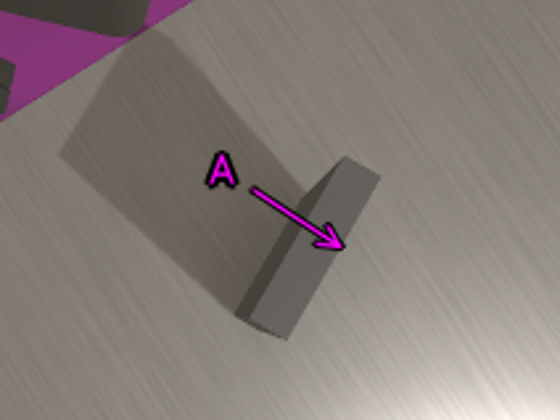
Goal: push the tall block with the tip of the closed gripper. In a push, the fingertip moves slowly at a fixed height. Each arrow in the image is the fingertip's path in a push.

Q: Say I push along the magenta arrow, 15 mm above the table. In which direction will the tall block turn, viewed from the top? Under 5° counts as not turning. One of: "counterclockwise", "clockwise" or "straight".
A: clockwise

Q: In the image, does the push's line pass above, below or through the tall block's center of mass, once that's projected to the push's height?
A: Above it

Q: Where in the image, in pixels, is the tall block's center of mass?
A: [295, 257]

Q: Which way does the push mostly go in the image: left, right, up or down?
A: right

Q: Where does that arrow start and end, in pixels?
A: From [253, 190] to [339, 246]
